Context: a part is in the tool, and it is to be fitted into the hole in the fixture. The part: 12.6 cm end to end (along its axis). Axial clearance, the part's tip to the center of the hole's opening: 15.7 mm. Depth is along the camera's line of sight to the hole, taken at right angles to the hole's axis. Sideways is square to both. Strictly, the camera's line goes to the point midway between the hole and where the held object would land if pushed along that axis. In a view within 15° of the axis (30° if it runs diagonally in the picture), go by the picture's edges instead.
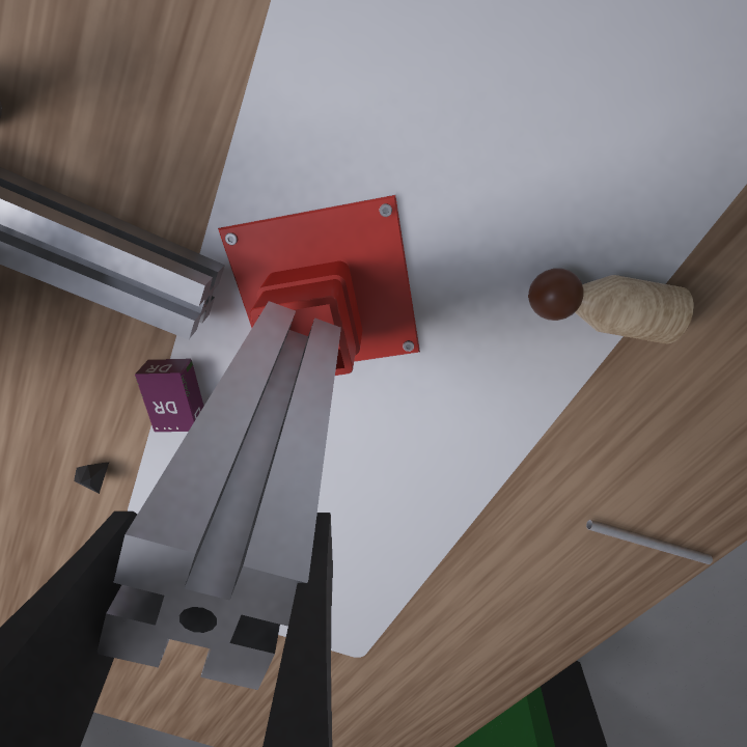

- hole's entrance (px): [302, 342]
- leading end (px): [293, 347]
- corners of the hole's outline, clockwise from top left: [258, 315], [329, 304], [344, 367], [278, 377]
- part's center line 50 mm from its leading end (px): [272, 407]
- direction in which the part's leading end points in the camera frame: [-0.02, -0.42, 0.91]
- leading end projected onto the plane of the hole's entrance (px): [300, 330]

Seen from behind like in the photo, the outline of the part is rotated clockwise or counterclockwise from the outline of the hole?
clockwise

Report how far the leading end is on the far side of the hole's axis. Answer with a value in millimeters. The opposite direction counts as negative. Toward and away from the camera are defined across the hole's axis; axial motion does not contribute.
-5

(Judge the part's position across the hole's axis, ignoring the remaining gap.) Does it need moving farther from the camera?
Yes.

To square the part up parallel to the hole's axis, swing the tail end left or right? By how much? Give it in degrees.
left, 1°

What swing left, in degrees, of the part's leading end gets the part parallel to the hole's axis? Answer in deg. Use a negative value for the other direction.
-1

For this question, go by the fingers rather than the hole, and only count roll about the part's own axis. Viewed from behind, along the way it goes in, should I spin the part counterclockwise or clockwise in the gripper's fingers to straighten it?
counterclockwise

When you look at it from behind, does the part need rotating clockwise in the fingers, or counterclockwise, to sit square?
counterclockwise

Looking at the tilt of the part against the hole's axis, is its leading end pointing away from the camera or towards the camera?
away

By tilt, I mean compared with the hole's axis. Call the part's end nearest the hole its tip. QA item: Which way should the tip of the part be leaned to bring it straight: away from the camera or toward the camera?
The tip should be leaned 6° toward the camera.
